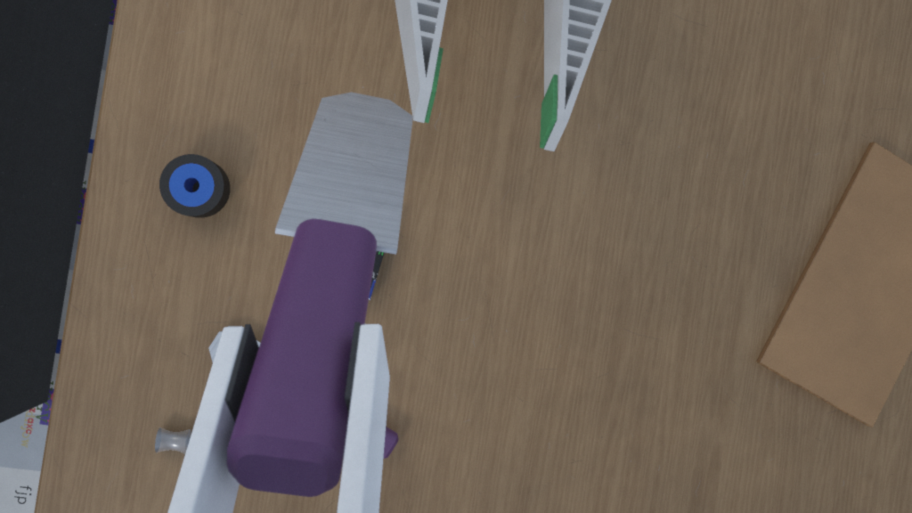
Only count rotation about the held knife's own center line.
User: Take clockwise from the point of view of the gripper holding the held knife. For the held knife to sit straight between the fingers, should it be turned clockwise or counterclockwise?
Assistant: Counterclockwise
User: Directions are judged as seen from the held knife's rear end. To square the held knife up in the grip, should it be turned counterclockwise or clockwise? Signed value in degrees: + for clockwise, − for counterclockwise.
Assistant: -14
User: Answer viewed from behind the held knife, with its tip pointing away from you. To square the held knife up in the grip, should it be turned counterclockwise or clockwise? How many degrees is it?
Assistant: Counterclockwise, 14 degrees
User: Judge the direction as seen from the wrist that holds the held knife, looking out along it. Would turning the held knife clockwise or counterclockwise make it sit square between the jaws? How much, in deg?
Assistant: Counterclockwise, 14 degrees
